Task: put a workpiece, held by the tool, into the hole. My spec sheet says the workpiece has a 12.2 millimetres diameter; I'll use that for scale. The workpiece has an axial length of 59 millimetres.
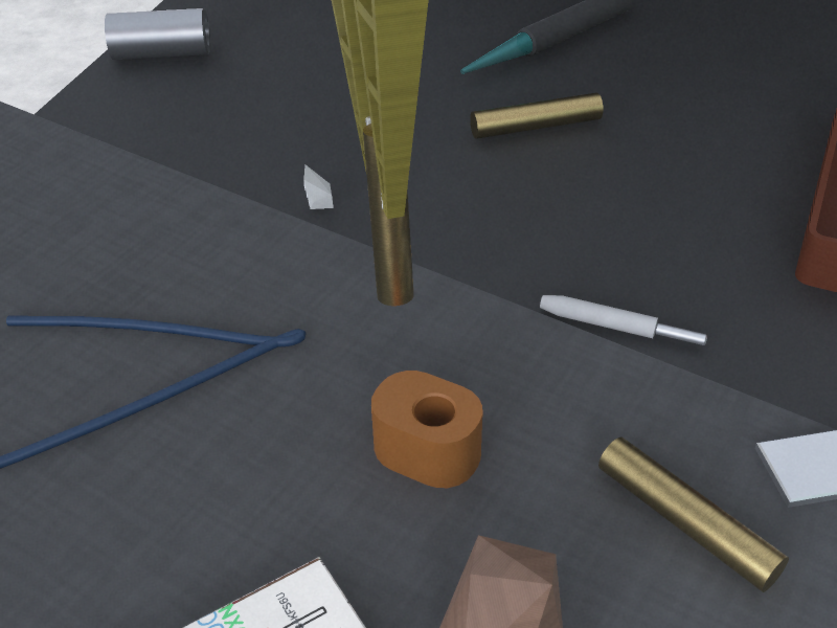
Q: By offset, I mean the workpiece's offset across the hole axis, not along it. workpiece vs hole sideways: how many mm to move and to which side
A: 11.5 mm, right
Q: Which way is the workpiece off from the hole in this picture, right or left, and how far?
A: Left, 11.5 mm
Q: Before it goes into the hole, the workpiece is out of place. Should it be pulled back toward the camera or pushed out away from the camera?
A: Pulled back
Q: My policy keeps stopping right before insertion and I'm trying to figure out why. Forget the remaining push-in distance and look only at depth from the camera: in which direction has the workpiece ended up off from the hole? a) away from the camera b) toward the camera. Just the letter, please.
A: a
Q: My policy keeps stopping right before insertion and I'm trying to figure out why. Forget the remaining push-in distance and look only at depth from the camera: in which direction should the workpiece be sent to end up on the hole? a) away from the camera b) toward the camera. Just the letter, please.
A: b
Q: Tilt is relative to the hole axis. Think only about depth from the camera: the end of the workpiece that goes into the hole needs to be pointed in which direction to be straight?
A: Away from the camera
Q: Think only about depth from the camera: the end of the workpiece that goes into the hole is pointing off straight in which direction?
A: Toward the camera
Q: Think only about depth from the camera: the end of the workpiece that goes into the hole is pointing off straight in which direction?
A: Toward the camera
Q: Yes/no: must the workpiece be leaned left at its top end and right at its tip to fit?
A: no
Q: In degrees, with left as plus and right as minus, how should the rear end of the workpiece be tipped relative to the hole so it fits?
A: -2°
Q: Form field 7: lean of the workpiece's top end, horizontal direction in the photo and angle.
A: Left, 2°
